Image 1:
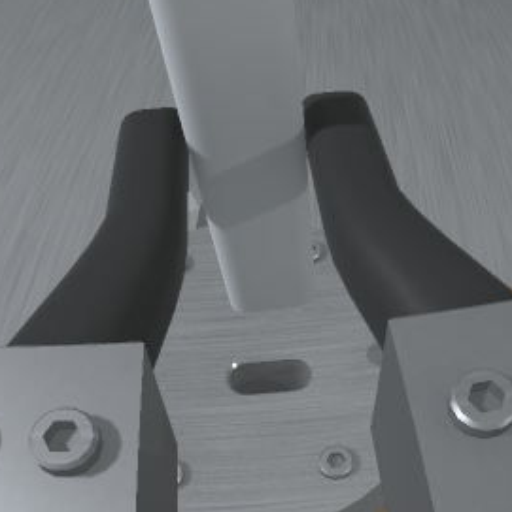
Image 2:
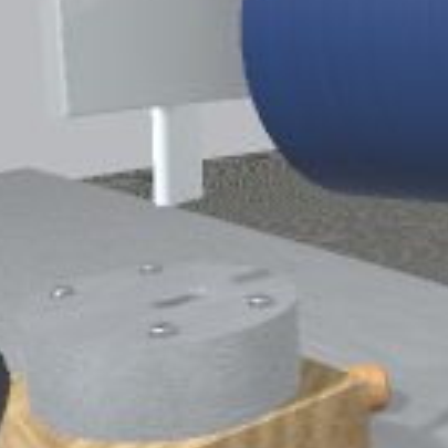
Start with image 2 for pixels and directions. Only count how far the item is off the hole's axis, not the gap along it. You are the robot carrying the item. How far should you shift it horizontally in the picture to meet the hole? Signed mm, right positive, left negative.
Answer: -1.4 mm

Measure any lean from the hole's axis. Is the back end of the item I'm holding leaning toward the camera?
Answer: Yes.

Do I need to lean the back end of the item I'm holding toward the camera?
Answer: No.

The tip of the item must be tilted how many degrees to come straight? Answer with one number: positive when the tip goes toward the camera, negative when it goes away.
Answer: +6.5°

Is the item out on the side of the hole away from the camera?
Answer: Yes

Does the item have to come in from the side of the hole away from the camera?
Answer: Yes

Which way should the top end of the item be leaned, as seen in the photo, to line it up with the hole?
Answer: Left
